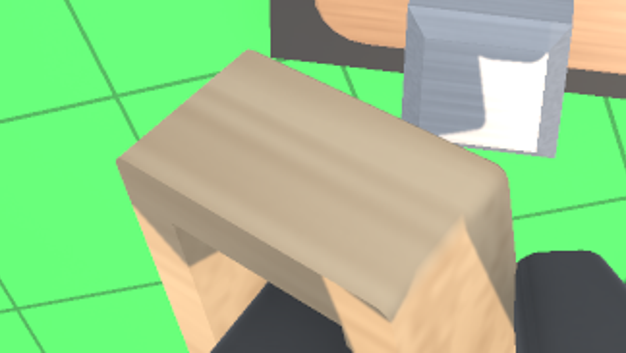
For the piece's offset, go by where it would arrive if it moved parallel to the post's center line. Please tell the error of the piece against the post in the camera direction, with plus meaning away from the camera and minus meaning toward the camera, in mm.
+1.3 mm
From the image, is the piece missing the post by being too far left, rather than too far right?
Yes
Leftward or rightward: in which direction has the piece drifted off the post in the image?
Leftward
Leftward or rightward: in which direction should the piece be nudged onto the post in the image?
Rightward
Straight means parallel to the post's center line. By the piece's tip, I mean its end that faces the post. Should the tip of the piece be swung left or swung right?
It should be swung left.
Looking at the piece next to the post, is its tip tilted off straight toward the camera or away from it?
Its tip is tilted off toward the camera.
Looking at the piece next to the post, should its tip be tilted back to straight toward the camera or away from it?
Its tip should be tilted back away from the camera.
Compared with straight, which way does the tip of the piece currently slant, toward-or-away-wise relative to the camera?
Toward the camera
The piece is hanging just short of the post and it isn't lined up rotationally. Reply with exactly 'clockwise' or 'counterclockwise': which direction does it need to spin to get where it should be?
clockwise
